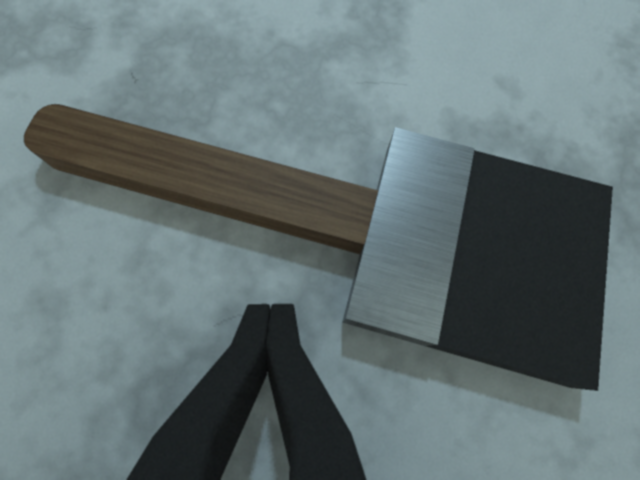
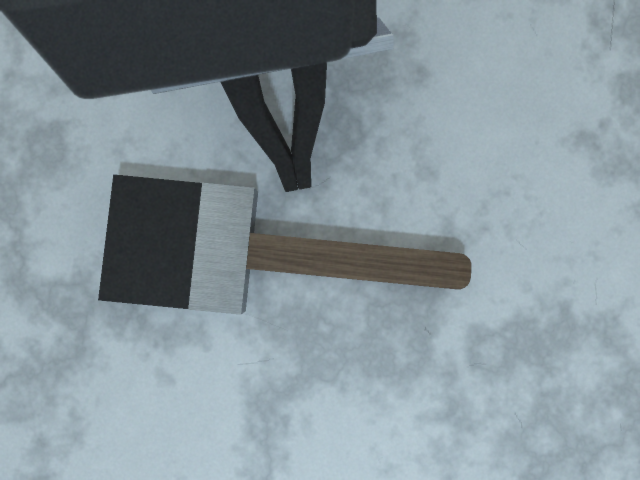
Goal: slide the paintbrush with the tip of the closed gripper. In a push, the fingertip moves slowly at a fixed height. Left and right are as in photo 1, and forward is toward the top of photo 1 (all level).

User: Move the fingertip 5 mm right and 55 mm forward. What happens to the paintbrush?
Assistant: It slides, and turns clockwise by about 20° (seen from above).

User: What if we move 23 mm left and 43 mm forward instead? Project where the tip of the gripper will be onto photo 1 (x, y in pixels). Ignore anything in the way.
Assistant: (202, 184)
